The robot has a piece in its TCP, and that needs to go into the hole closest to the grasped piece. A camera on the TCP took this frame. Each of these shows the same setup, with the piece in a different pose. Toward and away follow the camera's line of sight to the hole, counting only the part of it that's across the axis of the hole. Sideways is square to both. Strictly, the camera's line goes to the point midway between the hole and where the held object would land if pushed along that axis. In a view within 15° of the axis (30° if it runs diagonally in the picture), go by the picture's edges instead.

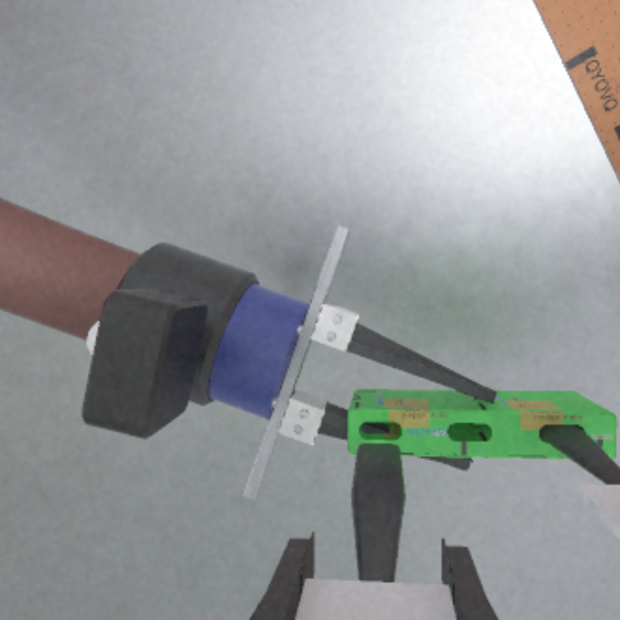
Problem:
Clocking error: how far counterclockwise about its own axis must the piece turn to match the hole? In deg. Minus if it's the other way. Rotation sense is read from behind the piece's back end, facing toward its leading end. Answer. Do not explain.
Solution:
0
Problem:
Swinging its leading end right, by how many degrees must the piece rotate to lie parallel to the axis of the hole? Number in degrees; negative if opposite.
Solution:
0
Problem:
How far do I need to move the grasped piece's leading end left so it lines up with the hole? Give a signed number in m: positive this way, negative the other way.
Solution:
-0.0005
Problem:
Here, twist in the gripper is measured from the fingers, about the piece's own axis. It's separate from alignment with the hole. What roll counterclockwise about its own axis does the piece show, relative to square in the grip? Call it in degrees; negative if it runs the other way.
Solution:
0
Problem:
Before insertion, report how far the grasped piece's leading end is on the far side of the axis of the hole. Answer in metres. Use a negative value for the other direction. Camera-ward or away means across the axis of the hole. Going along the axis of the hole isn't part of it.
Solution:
-0.0002
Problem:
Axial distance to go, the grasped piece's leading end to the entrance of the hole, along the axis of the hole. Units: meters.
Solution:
Hard to tell from this far: roughly 0.0070 to 0.0310 m. A closer look would help.

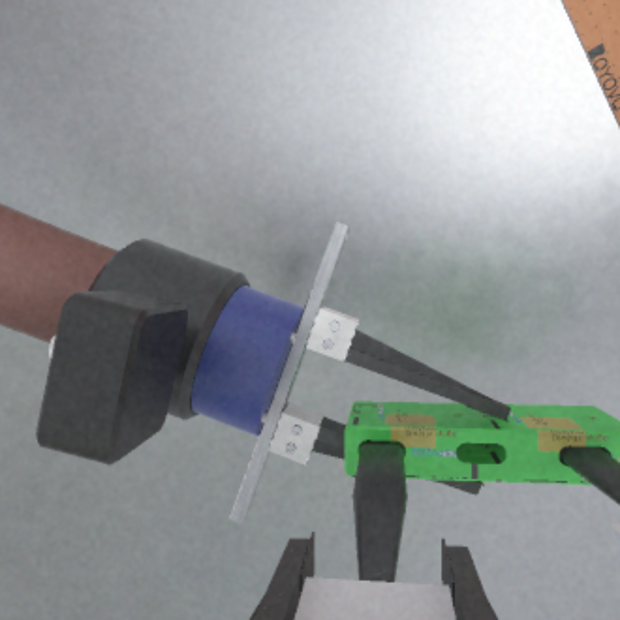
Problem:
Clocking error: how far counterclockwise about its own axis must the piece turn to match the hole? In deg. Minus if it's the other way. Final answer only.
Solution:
0
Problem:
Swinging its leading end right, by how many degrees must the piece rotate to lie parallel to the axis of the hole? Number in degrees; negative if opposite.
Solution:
0
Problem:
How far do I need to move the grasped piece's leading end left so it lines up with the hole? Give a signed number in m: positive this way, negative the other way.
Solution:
0.0000
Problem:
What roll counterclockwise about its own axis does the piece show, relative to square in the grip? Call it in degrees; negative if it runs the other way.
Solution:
0
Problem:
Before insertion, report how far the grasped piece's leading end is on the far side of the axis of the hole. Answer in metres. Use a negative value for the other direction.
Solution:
-0.0010
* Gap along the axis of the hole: 0.0008 m

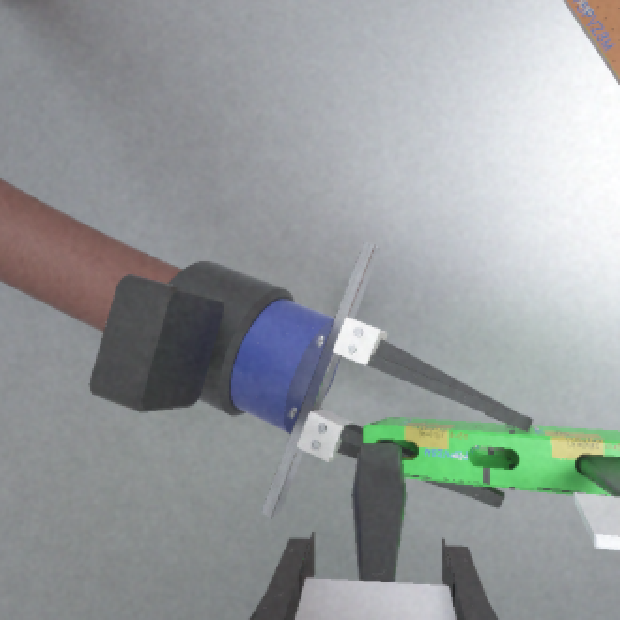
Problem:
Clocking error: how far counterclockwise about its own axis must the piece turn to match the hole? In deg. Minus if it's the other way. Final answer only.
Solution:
0
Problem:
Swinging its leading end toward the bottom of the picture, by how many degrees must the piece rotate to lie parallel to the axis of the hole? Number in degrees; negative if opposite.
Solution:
16
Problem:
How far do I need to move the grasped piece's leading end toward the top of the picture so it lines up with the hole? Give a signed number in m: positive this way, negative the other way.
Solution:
-0.0035
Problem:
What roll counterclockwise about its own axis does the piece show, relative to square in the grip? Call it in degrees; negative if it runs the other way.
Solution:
0
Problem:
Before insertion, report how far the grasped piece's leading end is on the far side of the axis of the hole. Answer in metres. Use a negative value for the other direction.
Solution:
0.0019
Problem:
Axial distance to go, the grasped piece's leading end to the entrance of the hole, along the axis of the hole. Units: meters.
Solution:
Hard to tell when looking along the axis: roughly 0.0000 to 0.0190 m. A side view would help.

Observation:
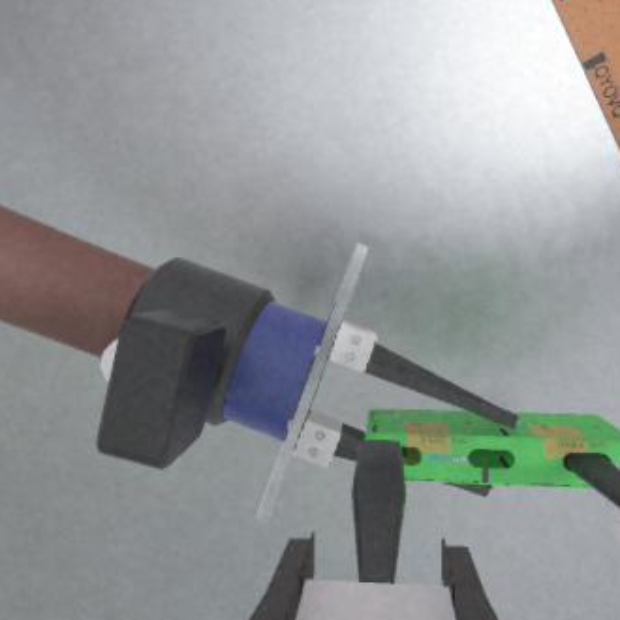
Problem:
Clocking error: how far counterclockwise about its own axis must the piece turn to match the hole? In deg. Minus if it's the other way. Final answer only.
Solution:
0
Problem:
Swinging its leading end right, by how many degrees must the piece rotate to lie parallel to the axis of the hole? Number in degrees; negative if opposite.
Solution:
0
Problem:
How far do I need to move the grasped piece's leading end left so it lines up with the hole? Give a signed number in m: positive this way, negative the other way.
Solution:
-0.0077
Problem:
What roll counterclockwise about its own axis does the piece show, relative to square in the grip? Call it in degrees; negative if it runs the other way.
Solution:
0
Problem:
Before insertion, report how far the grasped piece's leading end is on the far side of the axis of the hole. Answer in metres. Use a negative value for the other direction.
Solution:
-0.0108
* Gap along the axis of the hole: 0.0181 m

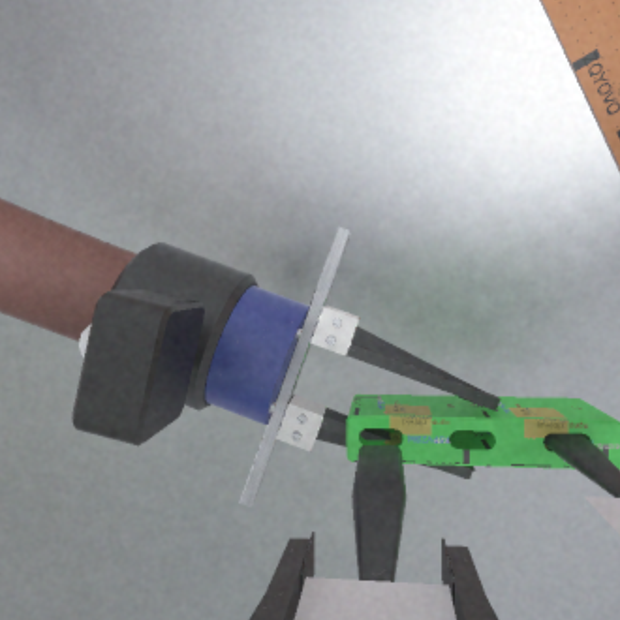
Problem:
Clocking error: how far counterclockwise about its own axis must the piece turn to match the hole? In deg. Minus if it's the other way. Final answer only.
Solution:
0
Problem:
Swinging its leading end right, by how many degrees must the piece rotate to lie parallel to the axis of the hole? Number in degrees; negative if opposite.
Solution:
0
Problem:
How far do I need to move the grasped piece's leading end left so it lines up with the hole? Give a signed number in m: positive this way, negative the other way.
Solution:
-0.0001
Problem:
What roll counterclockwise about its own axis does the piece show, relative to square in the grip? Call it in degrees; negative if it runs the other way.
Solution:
0
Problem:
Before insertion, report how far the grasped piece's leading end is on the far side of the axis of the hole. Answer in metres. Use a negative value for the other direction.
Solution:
-0.0008
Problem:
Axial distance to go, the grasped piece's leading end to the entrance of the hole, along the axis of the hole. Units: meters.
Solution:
Hard to tell from this far: roughly 0.0010 to 0.0250 m. A closer look would help.

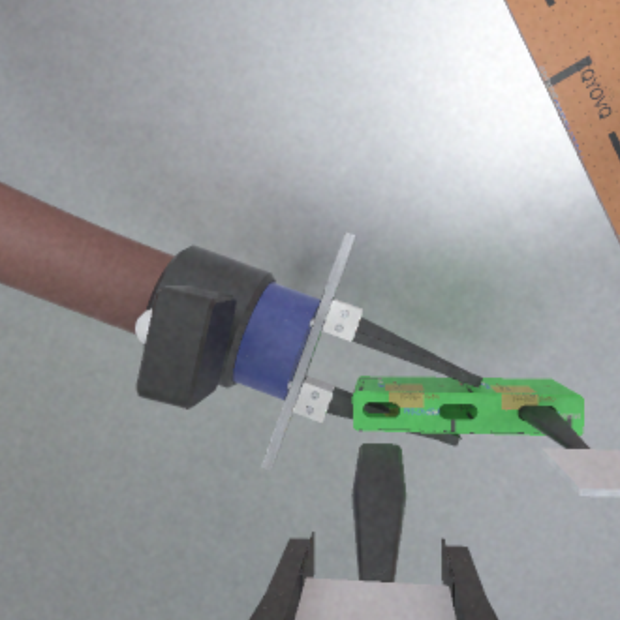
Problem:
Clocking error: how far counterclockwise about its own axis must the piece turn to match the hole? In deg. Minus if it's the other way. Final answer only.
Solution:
0
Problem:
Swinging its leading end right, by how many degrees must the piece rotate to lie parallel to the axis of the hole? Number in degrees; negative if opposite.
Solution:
0
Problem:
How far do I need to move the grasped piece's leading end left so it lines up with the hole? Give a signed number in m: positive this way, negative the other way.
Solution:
0.0000
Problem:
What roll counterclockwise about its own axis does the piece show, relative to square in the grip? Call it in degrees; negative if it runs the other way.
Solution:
0
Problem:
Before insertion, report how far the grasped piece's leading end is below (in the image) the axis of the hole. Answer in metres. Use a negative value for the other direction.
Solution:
0.0000
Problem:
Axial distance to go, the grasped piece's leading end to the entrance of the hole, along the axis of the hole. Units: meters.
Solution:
Hard to tell when looking along the axis: roughly 0.0400 to 0.0680 m. A side view would help.

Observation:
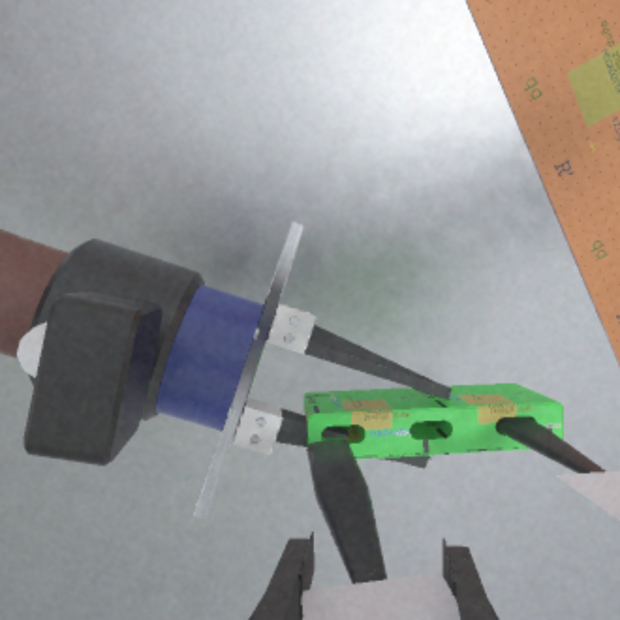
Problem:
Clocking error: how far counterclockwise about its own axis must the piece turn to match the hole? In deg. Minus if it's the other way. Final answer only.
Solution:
-3
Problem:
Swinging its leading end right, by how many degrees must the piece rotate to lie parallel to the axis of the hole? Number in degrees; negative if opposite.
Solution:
0
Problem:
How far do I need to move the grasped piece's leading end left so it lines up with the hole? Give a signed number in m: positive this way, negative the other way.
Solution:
-0.0075
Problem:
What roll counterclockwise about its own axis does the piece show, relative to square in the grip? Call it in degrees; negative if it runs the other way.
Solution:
4
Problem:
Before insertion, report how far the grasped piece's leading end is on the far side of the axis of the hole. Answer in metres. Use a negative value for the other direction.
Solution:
-0.0036
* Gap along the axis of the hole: 0.0151 m

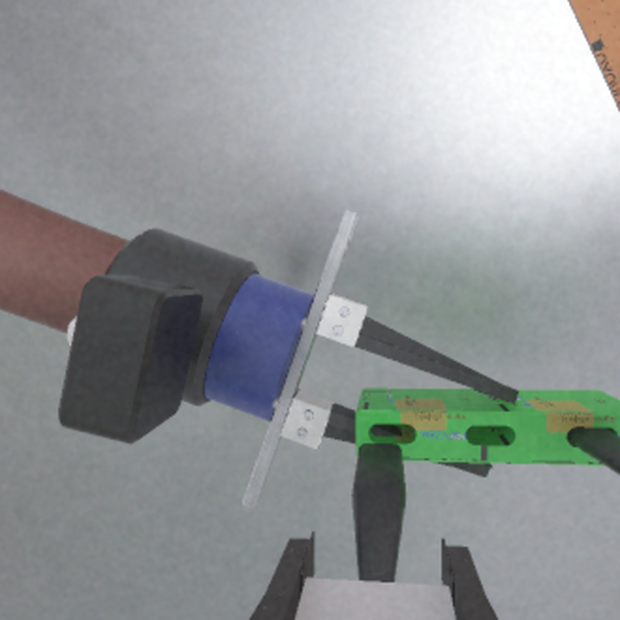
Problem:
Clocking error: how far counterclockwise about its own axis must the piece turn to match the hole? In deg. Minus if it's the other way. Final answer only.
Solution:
0
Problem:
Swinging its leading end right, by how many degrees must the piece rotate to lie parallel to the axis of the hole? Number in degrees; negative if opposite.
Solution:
0
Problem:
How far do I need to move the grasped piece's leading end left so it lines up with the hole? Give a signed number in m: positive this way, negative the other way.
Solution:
-0.0047
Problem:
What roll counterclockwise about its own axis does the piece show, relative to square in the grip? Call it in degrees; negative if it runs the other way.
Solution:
0
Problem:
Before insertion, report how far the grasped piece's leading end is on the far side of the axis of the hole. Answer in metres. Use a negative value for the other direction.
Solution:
0.0041
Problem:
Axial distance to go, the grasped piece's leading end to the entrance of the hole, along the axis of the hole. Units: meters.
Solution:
Hard to tell from this far: roughly 0.0000 to 0.0110 m. A closer look would help.
